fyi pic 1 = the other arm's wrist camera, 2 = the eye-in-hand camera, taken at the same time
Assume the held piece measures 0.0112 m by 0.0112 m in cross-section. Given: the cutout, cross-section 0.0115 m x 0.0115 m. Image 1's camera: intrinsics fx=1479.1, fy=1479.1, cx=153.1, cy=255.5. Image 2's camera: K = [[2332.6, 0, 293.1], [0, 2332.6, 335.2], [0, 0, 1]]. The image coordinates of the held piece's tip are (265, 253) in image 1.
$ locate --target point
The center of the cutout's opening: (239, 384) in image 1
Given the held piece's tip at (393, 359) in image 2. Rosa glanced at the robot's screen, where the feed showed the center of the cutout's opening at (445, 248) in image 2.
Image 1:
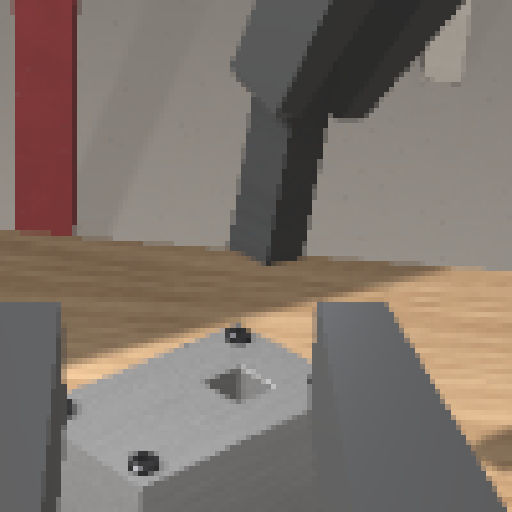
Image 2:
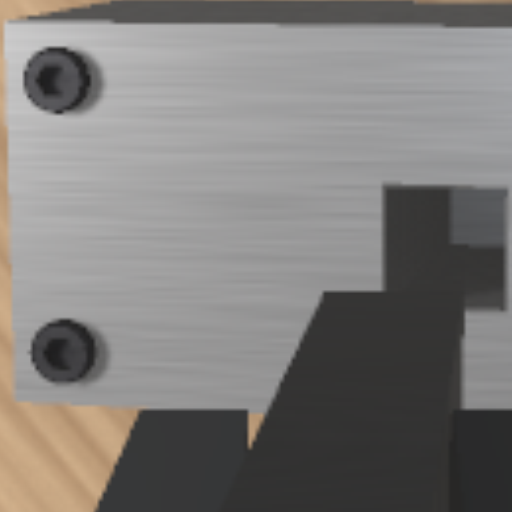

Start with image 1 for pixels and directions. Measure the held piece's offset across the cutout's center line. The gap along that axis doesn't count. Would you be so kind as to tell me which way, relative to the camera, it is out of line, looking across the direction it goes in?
Toward the camera
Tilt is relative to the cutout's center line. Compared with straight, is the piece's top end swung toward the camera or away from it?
The top end is swung away from the camera.
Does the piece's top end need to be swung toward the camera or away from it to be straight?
The top end needs to be swung toward the camera.
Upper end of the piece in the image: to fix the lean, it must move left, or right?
left
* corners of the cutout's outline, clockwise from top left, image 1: (202, 382), (239, 366), (276, 386), (238, 403)
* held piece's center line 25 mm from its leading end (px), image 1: (285, 138)
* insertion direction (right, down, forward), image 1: [-0.03, 0.90, 0.43]
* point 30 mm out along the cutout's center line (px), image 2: (383, 306)
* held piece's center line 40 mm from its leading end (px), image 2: (358, 489)
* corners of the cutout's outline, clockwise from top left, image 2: (385, 186), (506, 189), (505, 310), (385, 306)
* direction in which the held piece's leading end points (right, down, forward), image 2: [0.10, -0.20, 0.98]
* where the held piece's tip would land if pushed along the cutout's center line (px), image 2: (459, 288)
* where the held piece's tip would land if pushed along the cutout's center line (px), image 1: (255, 389)
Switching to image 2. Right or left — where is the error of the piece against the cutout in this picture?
Right
